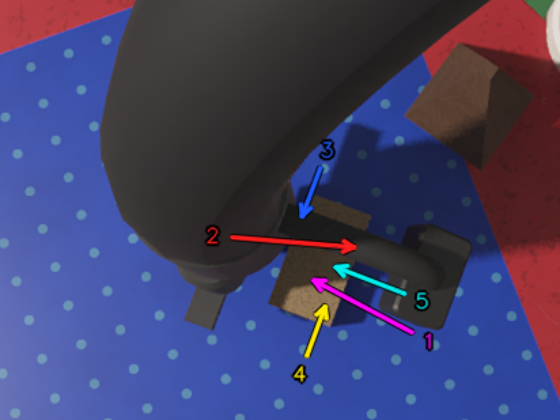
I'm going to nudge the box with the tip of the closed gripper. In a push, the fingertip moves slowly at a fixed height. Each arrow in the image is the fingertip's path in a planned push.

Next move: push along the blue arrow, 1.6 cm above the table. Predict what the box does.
It slides, and turns counterclockwise by about 10° (seen from above).
